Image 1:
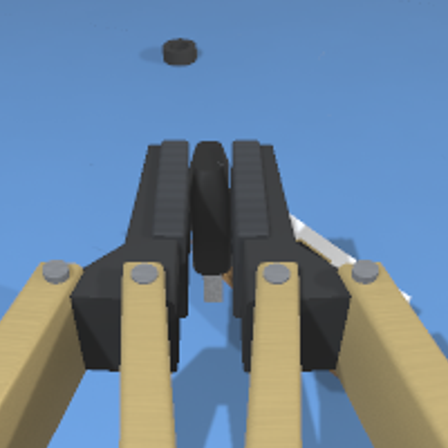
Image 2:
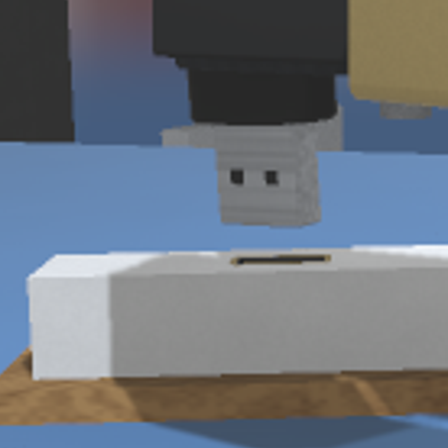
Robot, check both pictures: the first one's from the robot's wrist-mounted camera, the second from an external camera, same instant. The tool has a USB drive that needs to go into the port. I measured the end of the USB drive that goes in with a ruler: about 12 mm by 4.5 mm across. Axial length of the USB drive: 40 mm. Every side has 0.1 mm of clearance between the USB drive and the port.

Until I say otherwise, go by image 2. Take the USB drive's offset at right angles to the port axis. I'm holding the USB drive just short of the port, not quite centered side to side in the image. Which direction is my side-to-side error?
Leftward.
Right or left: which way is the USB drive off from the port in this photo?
It's off to the left.
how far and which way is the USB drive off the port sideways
1.1 mm left
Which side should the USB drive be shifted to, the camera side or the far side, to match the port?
The far side, 35.0 mm.
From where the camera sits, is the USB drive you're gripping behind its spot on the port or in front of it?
In front
